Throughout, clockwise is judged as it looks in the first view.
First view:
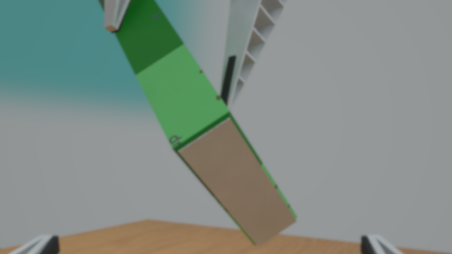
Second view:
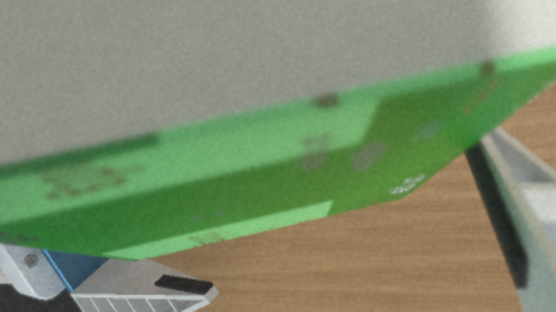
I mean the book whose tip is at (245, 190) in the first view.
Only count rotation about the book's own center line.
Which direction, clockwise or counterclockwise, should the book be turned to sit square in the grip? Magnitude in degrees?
counterclockwise, 12.4 degrees
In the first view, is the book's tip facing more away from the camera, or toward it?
toward
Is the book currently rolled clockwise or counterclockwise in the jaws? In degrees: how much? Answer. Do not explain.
clockwise, 12.4 degrees
